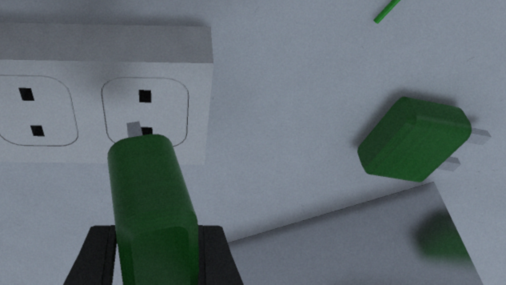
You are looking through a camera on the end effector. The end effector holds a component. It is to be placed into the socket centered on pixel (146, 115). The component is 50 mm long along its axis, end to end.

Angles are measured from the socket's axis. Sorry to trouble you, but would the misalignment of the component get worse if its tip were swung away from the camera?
Yes
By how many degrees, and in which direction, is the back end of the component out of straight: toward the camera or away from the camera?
16.4°, toward the camera
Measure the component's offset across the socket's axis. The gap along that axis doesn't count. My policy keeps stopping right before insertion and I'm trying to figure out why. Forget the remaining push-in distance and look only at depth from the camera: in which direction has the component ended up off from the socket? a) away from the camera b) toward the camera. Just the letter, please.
b
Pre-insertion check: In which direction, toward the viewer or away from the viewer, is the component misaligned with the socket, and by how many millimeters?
Toward the viewer, 17.0 mm
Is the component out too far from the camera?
No
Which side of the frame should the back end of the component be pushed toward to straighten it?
Left
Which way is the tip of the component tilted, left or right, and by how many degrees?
Left, 10.9 degrees
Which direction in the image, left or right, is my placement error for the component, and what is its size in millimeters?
Left, 2.2 mm
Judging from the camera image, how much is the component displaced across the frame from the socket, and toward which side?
2.2 mm toward the left
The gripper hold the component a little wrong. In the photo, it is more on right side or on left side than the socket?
Left side
